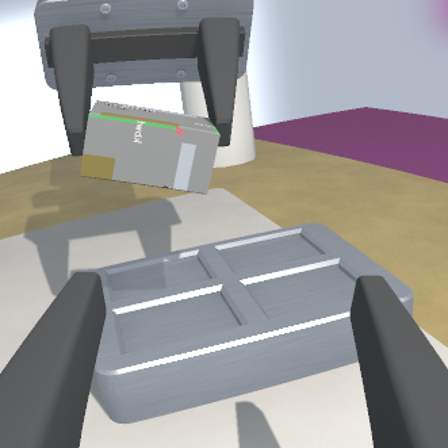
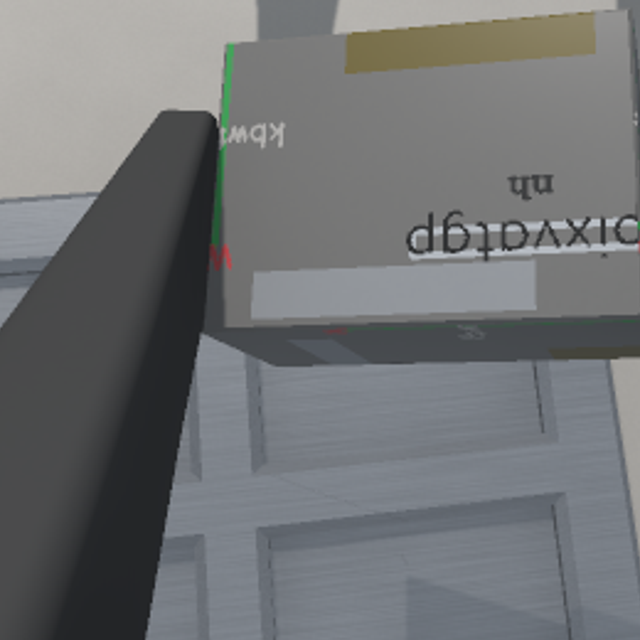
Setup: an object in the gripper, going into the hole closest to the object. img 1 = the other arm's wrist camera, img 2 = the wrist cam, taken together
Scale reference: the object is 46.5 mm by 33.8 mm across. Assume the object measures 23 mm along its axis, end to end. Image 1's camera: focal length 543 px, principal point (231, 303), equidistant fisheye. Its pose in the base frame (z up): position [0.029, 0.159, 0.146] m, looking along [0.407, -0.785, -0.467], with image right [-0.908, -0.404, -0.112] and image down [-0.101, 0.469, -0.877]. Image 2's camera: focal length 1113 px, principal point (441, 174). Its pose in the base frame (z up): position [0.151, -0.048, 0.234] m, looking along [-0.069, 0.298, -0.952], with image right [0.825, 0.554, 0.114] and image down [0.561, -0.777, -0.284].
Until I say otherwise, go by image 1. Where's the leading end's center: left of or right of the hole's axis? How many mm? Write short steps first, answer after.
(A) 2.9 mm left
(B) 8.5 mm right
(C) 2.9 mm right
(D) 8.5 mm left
Leading end at (143, 173), hole at (176, 316)
Gap along the axis ≈ 66.8 mm
Pushed straight in, it lands at (170, 322)
Its miss has a component of 6.6 px left
Scale that way ≈ 2.28 px/mm
Offset = 6.6 / 2.28 = 2.9 mm
Answer: A
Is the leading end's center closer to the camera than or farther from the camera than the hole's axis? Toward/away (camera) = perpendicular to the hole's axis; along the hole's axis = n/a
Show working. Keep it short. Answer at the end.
Leading end at (143, 173), hole at (176, 316)
Gap along the axis ≈ 66.8 mm
Pushed straight in, it lands at (170, 322)
Its miss has a component of 5.1 px closer to the camera
Scale that way ≈ 1.09 px/mm
Offset = 5.1 / 1.09 = 4.7 mm
Answer: closer
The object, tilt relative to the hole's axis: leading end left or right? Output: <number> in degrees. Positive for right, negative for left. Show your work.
Leading end at (143, 173)
20 mm back along its center line: (152, 123)
If it were straight, that would be at (135, 123)
The difference has a component of 17.1 px right
At about 2.66 px/mm, that's 17.1 / 2.66 = 6.4 mm
Its rear end leans asin(6.4 / 20) = 19° that way, so its leading end points left
Answer: -19
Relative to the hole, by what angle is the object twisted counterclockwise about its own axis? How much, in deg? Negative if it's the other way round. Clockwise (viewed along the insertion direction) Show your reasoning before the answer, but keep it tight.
Across its leading end, its midline runs from (85, 165) to (200, 182)
Matched to the hole, that would run from (85, 166) to (199, 180)
So it's rolled about 7° clockwise
Answer: -7
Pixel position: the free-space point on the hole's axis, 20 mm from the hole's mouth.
(168, 275)
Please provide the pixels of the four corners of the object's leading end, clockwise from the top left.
(89, 155), (196, 171), (205, 194), (81, 176)
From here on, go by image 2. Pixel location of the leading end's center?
(460, 228)
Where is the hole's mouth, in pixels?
(397, 340)
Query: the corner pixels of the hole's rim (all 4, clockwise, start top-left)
(249, 250), (520, 228), (547, 432), (263, 463)
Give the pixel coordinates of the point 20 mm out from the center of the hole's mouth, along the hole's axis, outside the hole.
(406, 323)
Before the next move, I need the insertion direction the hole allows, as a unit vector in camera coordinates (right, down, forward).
[-0.11, 0.28, 0.95]
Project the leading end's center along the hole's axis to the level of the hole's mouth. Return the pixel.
(412, 315)
